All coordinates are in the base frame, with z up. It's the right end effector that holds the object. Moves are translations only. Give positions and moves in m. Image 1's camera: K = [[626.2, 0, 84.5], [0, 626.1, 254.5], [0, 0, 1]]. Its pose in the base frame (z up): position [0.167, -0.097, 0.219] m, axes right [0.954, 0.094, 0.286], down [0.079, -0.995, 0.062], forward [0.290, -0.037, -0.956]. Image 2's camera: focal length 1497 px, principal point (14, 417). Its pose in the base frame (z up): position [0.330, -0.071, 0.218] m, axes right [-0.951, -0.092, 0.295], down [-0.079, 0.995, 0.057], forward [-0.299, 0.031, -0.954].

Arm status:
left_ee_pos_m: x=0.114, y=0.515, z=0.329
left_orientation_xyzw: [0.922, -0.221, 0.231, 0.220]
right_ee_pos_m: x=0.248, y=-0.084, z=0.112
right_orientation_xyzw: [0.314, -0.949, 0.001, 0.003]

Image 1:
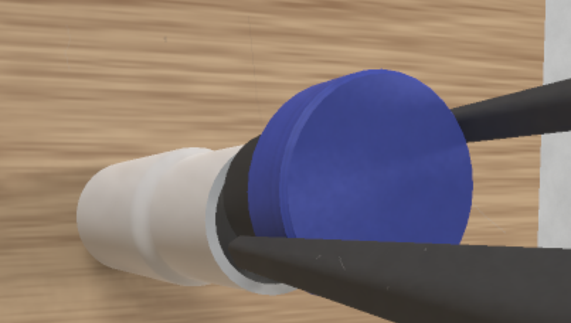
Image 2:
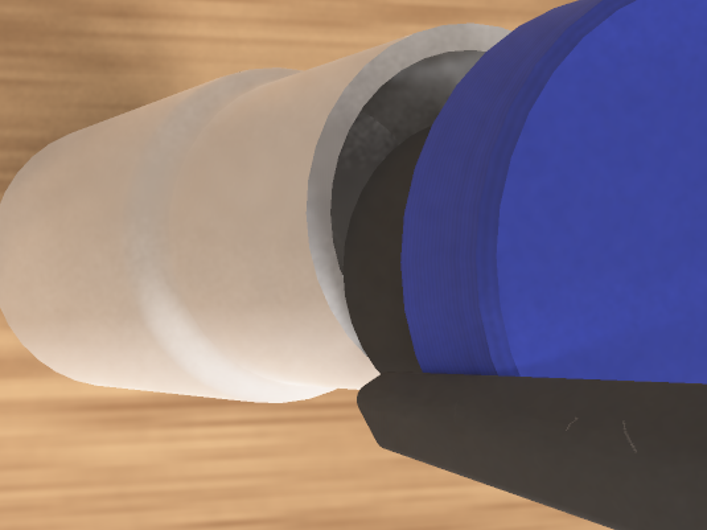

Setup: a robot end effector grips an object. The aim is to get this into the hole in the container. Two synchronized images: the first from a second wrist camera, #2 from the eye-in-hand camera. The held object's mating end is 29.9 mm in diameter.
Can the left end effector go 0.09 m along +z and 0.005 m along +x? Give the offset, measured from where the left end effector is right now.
x=0.005, y=0.000, z=0.090

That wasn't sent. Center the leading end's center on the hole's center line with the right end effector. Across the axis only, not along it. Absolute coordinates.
x=0.248, y=-0.089, z=0.112
